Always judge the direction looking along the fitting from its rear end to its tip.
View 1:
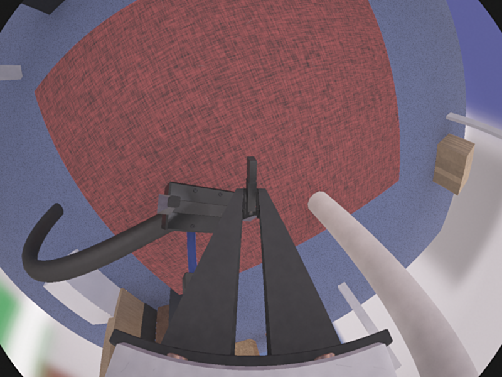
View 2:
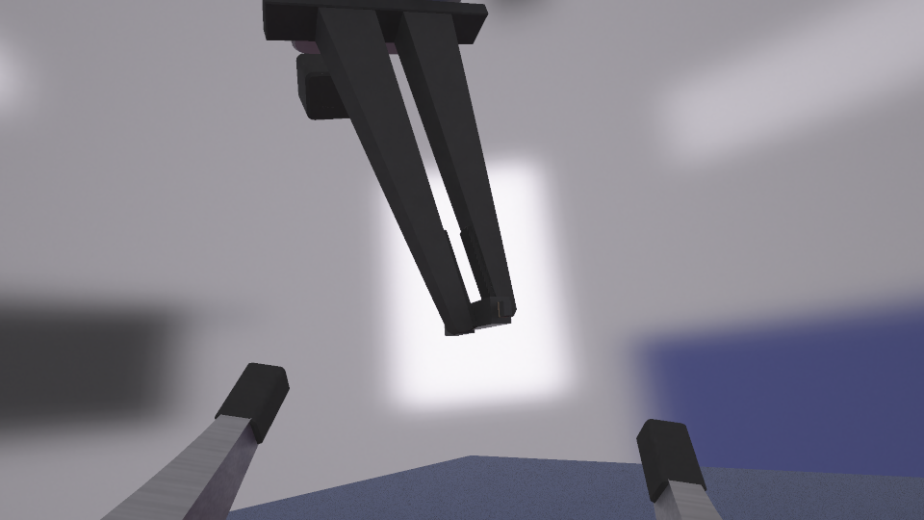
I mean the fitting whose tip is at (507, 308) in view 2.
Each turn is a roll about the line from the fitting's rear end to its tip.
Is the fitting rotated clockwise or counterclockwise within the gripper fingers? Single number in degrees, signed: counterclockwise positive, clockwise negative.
13
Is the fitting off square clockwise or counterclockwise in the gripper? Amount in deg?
Counterclockwise, 13°
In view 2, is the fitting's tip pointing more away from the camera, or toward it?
Toward
